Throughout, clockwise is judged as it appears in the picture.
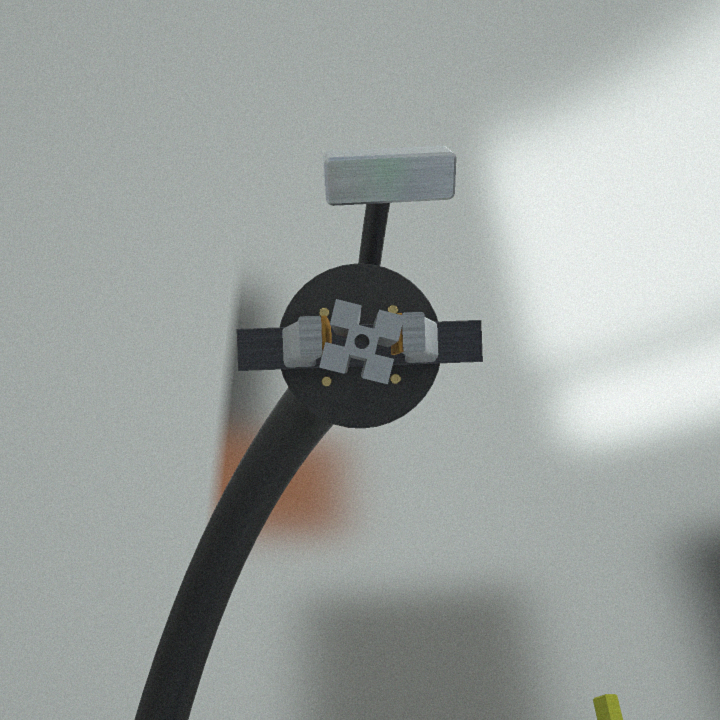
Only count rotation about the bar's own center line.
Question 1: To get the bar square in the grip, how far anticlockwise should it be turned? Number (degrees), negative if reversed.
16
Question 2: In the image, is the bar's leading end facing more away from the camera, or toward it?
toward
